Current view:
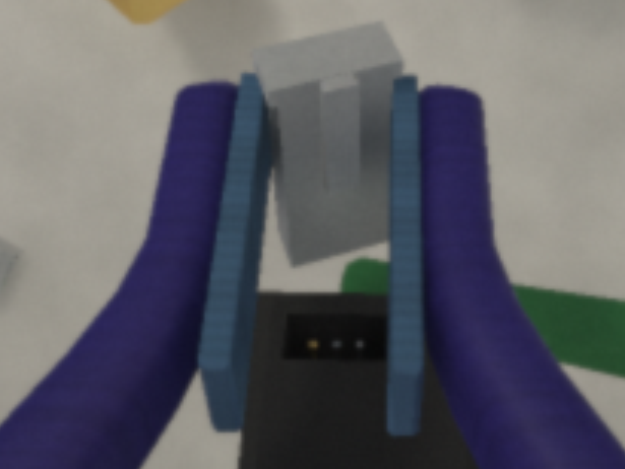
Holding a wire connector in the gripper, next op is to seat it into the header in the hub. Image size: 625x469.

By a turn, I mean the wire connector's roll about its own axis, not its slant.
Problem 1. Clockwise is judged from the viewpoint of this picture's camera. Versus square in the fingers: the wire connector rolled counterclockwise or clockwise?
Counterclockwise
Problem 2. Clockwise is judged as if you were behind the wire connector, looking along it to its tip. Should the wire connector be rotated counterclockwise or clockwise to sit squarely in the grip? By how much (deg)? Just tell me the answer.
Clockwise, 20.3°
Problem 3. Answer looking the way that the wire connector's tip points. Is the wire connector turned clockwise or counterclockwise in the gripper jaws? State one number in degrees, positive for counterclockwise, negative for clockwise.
20.3
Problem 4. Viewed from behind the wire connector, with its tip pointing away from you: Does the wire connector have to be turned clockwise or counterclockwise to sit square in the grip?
Clockwise
